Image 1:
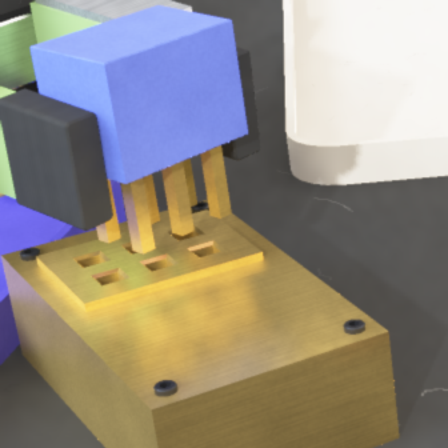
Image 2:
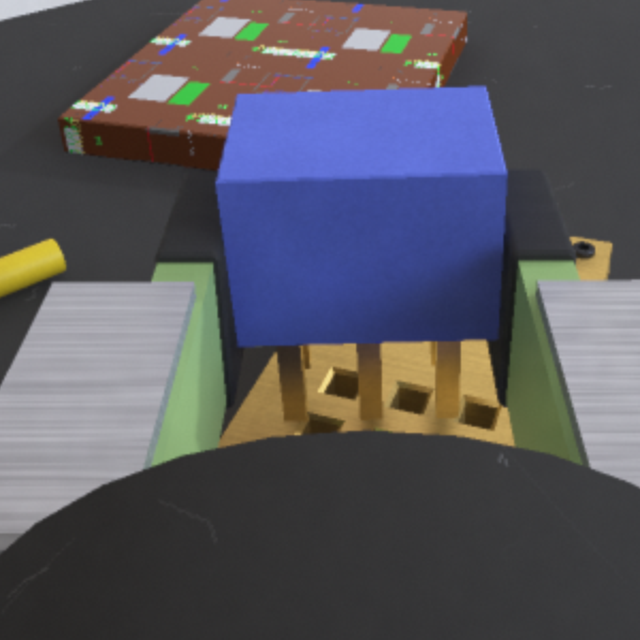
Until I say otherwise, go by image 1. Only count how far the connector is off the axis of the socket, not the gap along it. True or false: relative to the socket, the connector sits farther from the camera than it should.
True
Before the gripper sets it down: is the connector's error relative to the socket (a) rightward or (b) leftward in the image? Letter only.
a
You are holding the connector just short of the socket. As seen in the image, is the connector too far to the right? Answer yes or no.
Yes
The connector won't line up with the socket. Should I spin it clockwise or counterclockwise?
Spin it 19° clockwise.
